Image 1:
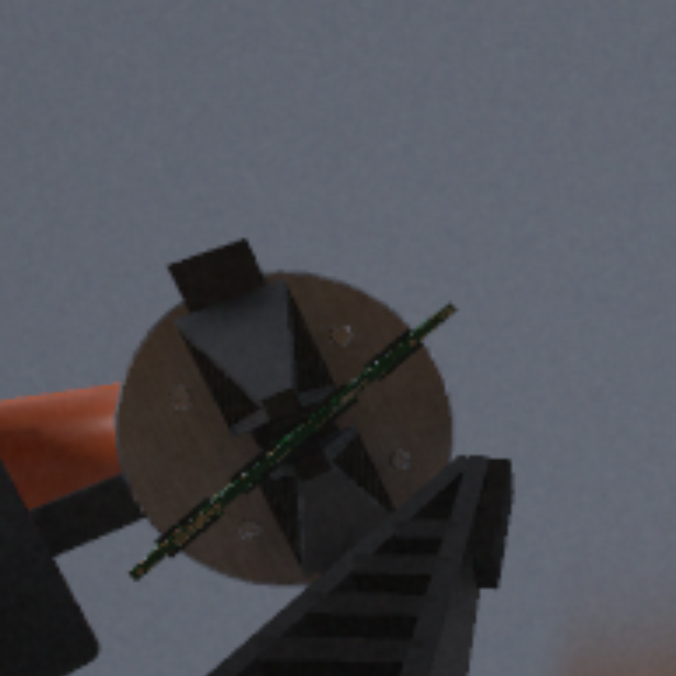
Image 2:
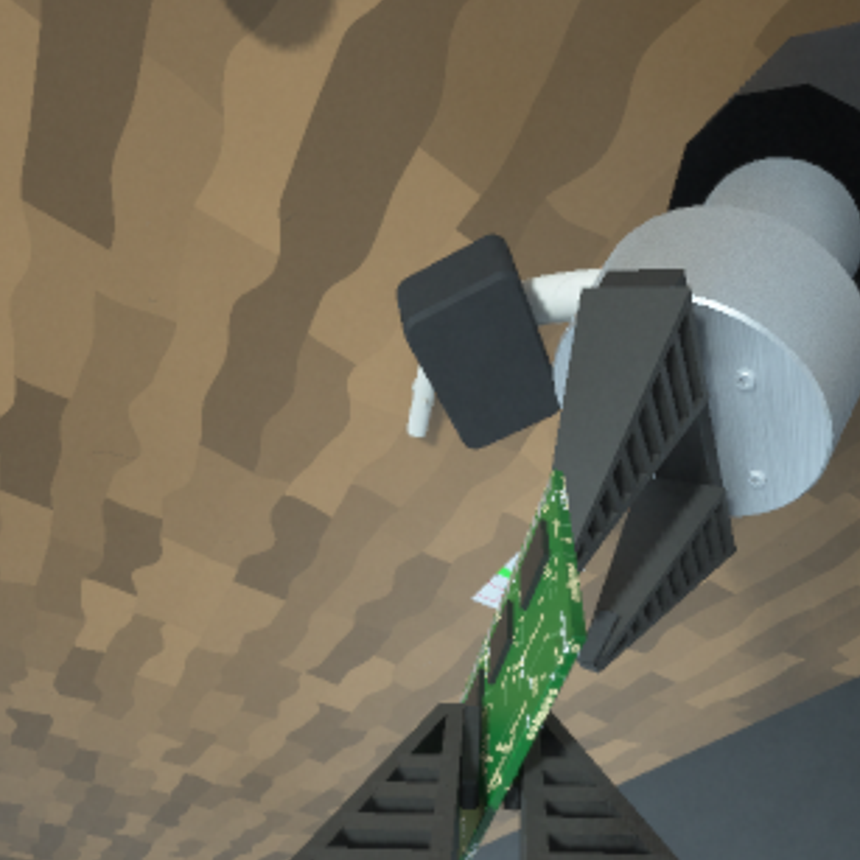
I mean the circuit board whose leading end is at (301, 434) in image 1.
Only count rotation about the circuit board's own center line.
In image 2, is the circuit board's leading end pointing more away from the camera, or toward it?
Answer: Away
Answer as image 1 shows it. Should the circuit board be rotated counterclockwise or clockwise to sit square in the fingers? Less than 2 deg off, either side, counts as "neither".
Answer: Clockwise
